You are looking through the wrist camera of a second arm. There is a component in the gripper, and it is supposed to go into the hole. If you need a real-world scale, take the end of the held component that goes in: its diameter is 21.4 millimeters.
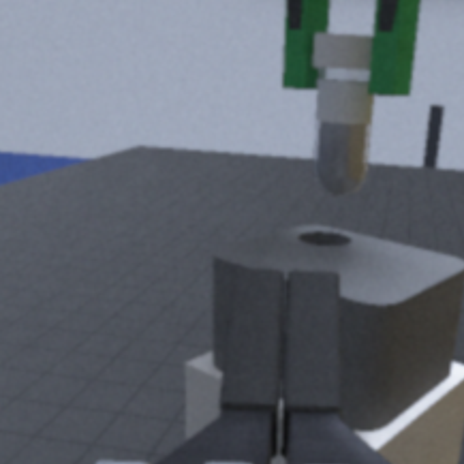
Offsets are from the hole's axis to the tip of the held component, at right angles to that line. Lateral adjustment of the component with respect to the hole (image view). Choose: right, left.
Left

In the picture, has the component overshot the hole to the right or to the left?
It has overshot to the right.

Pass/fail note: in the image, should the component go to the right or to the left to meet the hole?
To the left
